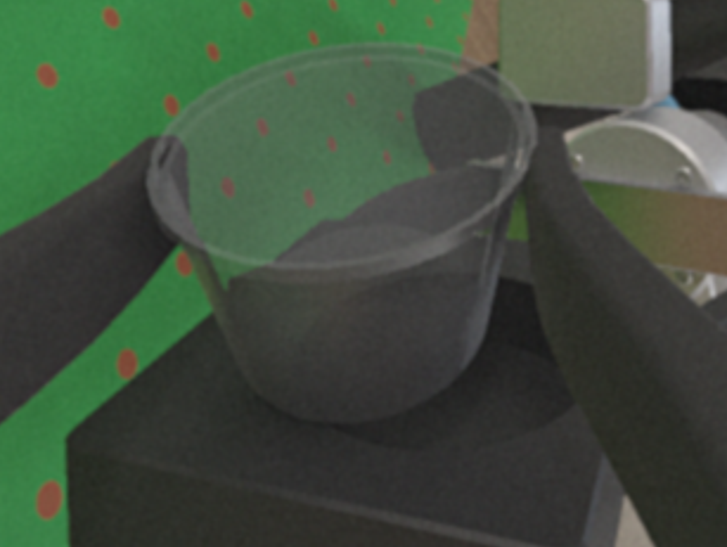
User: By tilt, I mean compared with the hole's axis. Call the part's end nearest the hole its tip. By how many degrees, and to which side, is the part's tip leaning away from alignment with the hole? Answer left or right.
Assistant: 2 degrees, right
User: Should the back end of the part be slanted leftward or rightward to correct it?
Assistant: It should be slanted rightward.
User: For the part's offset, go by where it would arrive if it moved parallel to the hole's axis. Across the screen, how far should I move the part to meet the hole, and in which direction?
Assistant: 13.2 mm to the right
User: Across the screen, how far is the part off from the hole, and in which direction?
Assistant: 13.2 mm to the left
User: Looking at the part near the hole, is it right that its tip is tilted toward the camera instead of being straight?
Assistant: No
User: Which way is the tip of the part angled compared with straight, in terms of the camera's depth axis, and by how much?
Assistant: Away from the camera, 16°
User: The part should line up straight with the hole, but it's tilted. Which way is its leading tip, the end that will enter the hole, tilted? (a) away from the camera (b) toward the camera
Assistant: a
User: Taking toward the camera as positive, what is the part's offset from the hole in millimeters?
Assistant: 1.0 mm
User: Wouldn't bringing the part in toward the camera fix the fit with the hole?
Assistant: No
